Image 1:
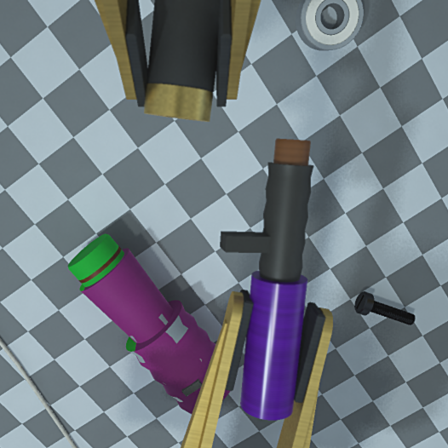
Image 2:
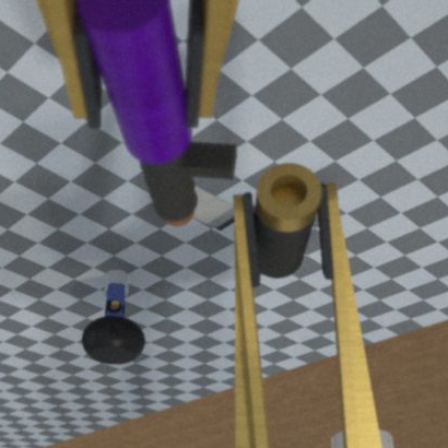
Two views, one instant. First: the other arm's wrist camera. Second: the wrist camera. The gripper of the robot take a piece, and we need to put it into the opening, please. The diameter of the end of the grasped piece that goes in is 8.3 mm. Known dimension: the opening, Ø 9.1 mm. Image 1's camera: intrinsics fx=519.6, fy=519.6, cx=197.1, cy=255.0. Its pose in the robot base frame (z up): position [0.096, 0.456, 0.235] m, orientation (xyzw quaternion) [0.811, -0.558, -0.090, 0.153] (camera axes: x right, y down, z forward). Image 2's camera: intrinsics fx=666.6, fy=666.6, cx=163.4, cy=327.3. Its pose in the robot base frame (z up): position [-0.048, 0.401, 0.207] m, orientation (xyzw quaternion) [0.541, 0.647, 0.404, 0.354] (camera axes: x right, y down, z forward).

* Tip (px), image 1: (293, 139)
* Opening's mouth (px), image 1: (176, 117)
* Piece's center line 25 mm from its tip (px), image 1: (282, 242)
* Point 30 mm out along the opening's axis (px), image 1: (163, 237)
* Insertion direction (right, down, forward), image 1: [0.12, -0.97, -0.23]
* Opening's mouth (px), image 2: (289, 190)
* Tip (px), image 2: (178, 212)
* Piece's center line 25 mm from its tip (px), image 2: (164, 157)
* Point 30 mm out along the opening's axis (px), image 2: (303, 118)
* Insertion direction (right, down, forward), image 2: [0.08, 0.31, 0.95]
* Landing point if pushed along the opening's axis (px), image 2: (178, 215)
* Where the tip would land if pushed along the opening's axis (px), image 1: (294, 132)

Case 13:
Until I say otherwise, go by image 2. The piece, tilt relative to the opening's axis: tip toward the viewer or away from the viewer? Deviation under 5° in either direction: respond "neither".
neither

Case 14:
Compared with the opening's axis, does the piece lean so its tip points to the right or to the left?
Right

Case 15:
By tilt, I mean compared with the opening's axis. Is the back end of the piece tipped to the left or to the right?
left

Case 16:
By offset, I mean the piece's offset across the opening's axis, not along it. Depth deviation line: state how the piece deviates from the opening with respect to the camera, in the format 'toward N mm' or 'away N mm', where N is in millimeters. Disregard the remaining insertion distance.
toward 8 mm

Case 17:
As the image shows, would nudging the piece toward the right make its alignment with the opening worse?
No

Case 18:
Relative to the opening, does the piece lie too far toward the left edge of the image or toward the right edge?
It lies too far toward the left edge.

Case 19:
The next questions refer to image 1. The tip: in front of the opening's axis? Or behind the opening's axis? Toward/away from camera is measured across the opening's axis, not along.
In front
